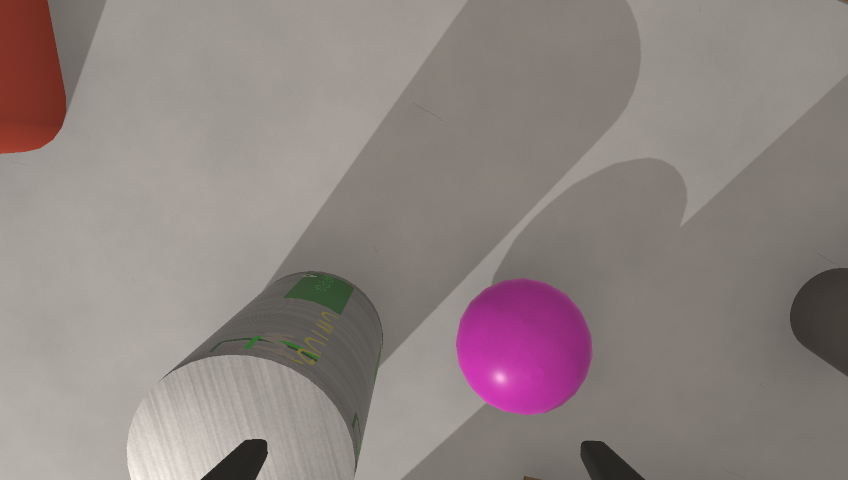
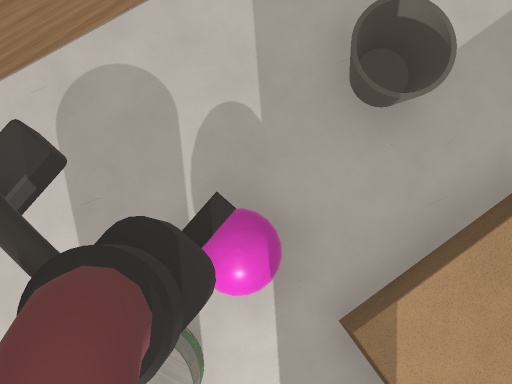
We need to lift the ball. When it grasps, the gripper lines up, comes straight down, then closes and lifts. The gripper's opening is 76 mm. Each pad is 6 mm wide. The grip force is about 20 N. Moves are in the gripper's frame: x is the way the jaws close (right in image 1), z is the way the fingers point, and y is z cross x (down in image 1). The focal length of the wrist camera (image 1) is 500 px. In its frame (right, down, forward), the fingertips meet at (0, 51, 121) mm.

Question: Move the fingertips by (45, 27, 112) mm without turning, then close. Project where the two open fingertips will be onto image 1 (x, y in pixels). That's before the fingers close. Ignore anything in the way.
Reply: (439, 362) and (600, 363)

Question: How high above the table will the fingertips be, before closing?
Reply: 35 mm

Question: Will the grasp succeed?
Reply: Yes.

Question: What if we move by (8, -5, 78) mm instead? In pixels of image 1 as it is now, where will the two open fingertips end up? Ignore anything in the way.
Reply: (348, 322) and (541, 322)

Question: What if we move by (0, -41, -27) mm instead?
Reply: (208, 326) and (640, 327)
